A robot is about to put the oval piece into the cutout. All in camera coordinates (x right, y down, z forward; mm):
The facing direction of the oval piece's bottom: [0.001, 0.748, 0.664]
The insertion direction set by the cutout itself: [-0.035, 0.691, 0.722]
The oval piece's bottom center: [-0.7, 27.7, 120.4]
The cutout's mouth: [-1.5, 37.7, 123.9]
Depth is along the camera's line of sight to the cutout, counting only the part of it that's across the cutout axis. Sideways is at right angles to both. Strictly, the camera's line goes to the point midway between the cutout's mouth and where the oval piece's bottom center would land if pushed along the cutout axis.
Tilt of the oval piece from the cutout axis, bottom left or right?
right
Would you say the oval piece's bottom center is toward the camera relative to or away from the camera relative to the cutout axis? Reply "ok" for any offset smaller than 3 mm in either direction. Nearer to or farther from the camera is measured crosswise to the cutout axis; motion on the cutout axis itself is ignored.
away
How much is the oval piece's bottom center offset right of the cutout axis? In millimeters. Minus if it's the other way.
0.2
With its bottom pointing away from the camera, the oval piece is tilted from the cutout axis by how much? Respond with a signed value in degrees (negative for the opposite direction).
-5
